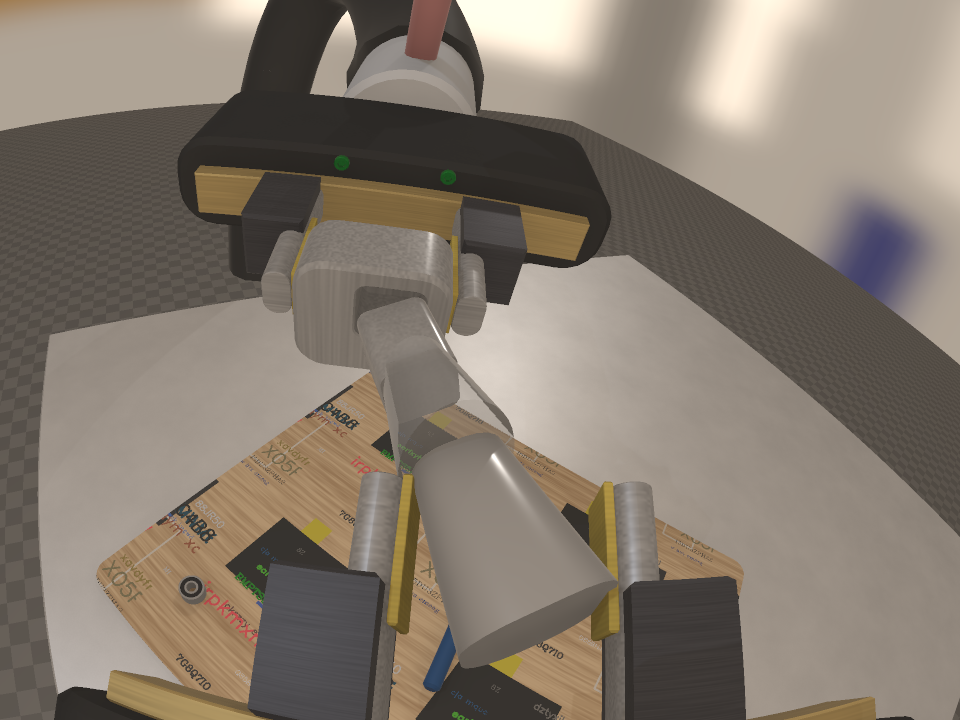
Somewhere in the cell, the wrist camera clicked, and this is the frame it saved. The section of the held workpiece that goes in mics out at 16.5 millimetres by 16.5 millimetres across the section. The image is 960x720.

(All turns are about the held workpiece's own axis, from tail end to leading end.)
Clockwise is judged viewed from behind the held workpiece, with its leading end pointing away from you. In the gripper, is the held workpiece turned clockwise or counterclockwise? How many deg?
Counterclockwise, 2 degrees
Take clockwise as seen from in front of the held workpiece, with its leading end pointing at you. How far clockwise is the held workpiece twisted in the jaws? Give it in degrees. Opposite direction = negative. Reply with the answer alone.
2
